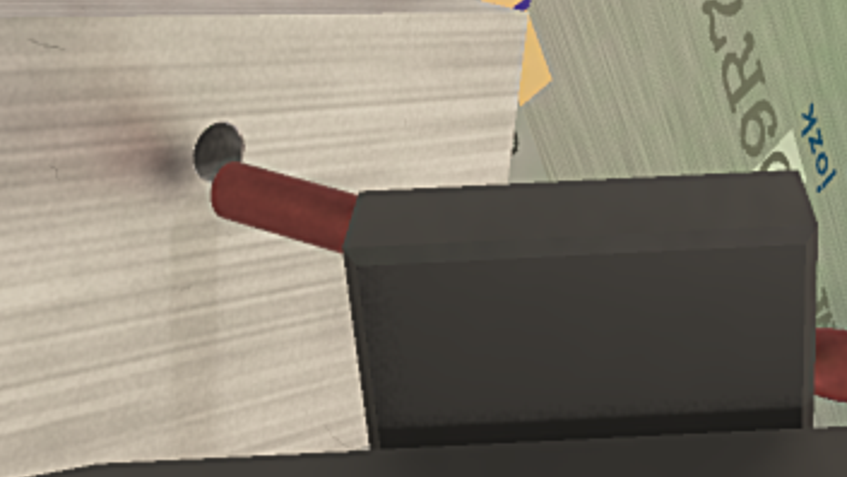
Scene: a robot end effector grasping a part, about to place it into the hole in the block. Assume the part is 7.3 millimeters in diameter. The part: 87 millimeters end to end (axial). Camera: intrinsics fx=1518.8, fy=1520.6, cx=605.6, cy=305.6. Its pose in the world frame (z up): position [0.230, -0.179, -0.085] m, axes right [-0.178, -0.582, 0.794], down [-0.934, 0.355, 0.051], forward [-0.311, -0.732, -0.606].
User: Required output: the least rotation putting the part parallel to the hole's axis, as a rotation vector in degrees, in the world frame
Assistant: [-9, 2, -2]
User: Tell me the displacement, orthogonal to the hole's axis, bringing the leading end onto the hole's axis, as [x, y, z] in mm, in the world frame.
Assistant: [2.4, -3.2, 0.8]
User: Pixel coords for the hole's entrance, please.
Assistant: (219, 153)
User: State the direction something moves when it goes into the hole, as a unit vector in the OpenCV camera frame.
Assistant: [-0.78, -0.29, 0.55]
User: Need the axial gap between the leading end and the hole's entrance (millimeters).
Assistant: 5.0
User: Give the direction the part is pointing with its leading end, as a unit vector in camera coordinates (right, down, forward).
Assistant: [-0.87, -0.25, 0.41]
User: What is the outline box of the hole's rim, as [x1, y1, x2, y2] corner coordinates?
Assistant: [194, 123, 243, 182]
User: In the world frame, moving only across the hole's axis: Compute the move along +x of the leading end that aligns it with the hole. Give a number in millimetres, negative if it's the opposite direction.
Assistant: 2.4
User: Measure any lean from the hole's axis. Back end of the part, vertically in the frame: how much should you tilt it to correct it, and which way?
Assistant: 4°, down
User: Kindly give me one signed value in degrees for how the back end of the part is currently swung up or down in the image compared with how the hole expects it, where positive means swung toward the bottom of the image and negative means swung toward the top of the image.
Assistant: -4°
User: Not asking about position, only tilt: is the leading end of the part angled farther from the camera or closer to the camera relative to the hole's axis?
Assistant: Closer
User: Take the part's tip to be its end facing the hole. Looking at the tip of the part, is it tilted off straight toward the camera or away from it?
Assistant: Toward
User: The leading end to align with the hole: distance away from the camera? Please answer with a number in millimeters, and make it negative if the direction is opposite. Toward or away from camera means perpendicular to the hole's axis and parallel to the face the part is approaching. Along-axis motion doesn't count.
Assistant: 1.3
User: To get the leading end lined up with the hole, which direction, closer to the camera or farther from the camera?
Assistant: Farther
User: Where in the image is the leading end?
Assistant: (226, 188)
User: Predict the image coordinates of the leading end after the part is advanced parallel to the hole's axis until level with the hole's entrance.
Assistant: (200, 178)
